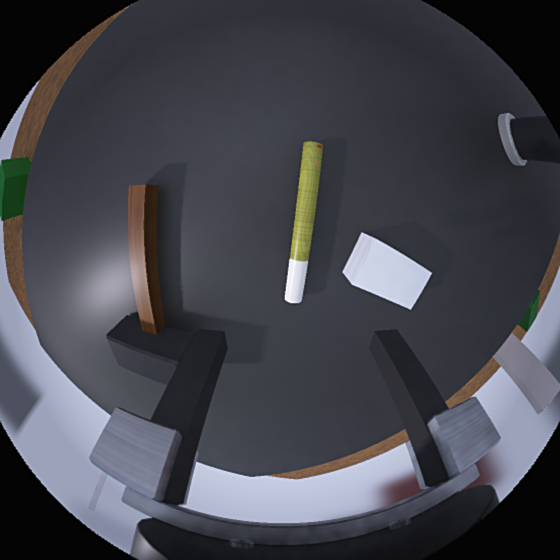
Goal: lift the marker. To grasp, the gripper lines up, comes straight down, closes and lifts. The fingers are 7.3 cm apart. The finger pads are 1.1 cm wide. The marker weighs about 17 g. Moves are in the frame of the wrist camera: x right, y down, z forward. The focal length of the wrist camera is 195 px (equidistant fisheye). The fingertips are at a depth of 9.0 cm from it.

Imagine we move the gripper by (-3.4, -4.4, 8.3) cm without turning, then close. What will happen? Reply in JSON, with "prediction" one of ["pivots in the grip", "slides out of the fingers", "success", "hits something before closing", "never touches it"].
{"prediction": "hits something before closing"}

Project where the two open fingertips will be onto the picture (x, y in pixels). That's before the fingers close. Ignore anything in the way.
(214, 264) and (294, 264)

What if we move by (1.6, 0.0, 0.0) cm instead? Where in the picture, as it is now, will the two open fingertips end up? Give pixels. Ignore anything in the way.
(258, 339) and (395, 335)

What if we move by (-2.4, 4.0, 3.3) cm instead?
(210, 375) and (312, 380)
